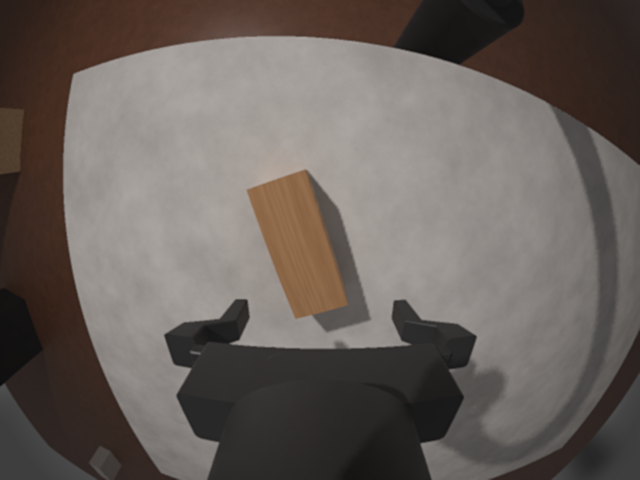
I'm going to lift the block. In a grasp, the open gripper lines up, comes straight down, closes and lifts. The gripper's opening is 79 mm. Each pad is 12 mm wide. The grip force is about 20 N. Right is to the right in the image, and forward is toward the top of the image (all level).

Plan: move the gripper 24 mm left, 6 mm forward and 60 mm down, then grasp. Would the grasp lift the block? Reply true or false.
true
